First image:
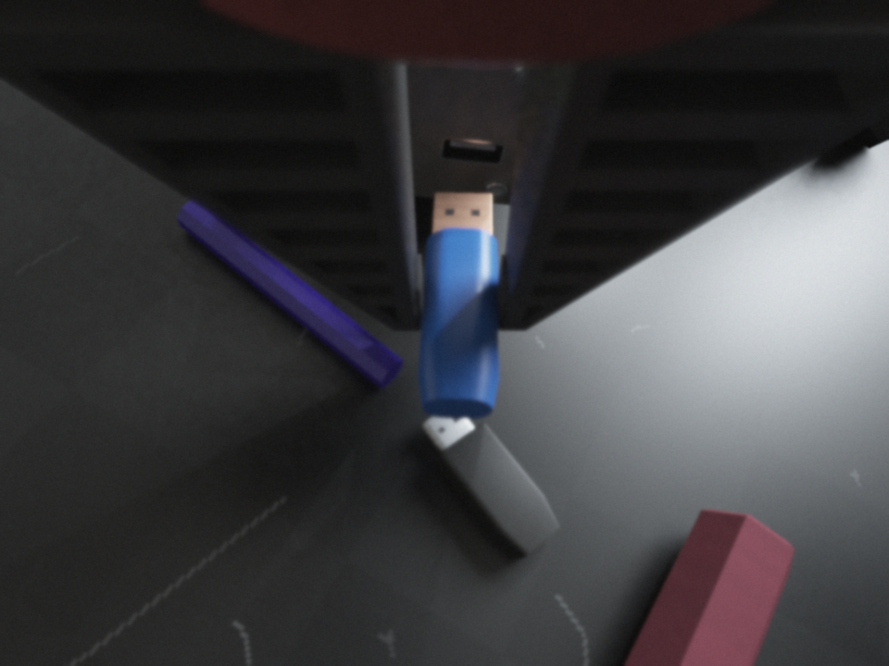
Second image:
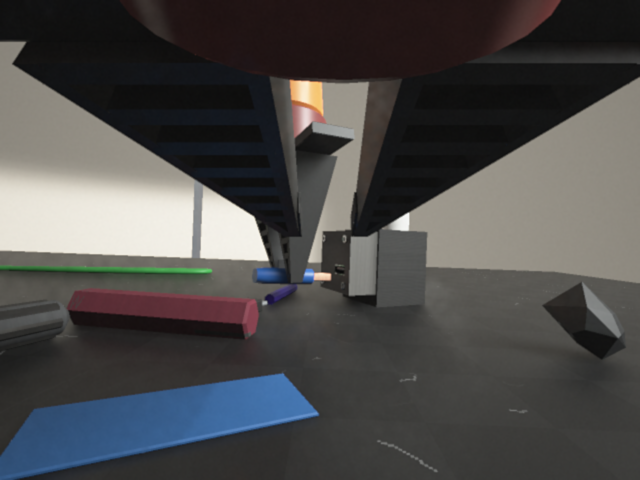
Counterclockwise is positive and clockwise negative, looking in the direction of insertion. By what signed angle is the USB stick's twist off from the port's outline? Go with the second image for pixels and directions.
+7°

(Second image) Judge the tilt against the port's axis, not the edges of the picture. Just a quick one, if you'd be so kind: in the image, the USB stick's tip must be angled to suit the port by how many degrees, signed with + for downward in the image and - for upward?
-2°

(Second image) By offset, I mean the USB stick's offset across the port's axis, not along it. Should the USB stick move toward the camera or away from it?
toward

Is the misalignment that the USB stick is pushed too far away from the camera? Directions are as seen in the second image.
Yes

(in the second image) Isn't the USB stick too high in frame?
No
